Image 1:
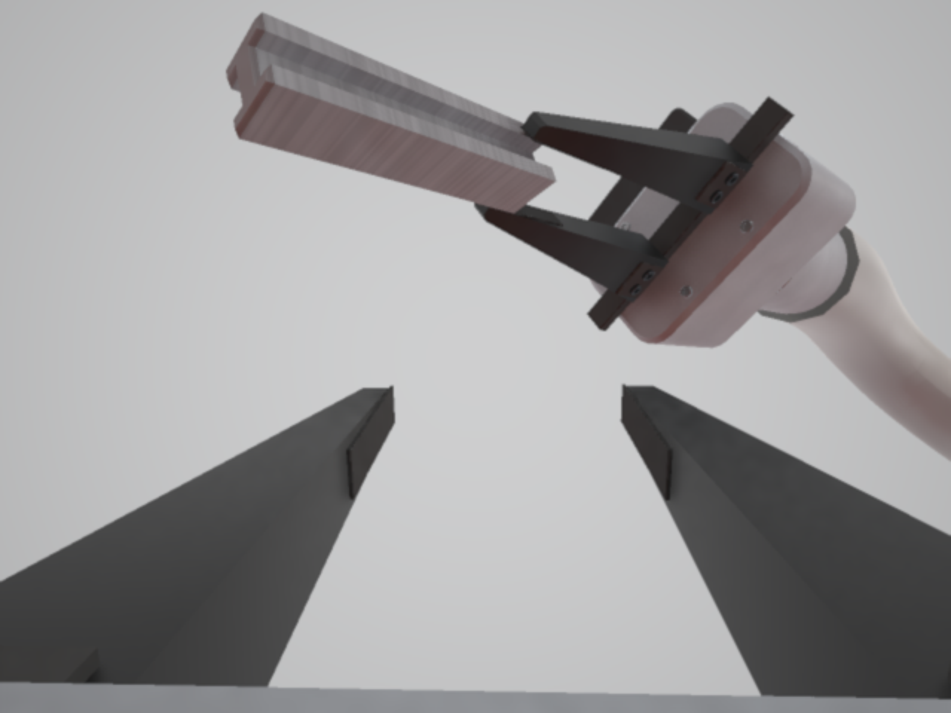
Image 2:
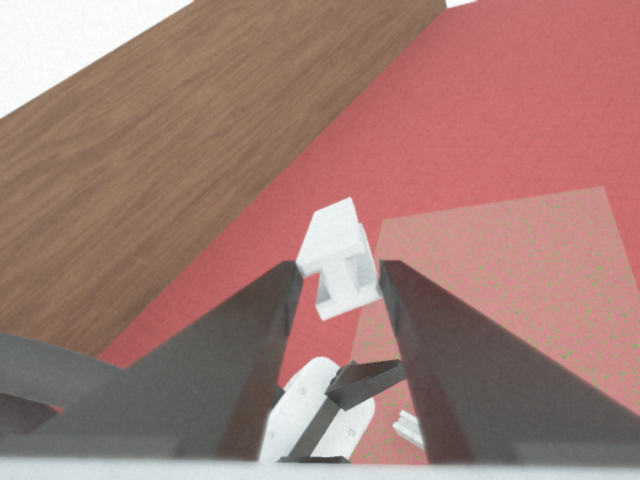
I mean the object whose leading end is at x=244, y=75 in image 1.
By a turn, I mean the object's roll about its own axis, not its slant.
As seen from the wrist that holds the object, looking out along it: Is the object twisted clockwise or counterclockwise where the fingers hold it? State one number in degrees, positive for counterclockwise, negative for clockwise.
+22
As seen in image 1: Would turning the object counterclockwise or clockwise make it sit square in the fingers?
counterclockwise
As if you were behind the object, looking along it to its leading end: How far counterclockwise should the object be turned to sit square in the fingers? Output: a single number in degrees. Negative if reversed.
-22
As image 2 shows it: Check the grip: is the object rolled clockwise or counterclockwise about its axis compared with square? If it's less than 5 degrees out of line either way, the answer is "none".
counterclockwise
